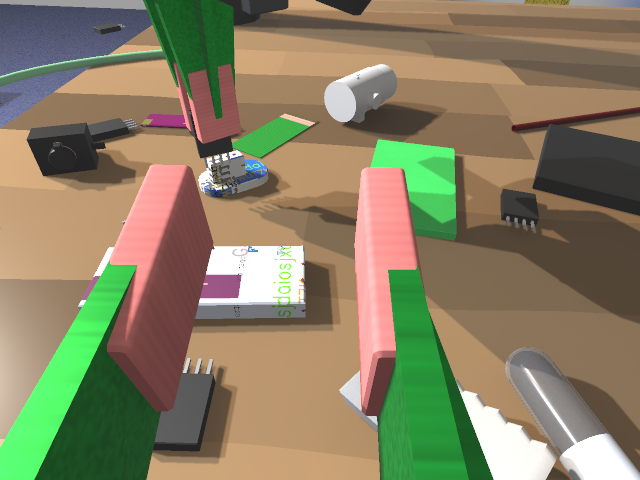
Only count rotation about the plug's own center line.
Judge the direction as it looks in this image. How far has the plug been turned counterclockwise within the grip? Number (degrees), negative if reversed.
-11

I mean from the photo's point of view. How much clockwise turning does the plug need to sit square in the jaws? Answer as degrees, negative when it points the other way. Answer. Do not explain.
-11
